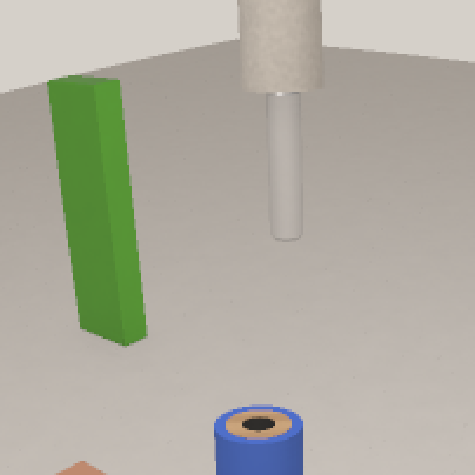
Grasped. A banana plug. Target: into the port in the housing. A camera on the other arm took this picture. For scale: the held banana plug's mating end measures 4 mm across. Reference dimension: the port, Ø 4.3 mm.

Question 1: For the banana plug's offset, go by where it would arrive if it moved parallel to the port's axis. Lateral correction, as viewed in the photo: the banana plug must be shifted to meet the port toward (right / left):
Left
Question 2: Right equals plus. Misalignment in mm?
4.2 mm
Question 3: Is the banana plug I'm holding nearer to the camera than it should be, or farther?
It's nearer than it should be.
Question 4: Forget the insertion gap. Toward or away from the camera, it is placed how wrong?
Too much toward the camera
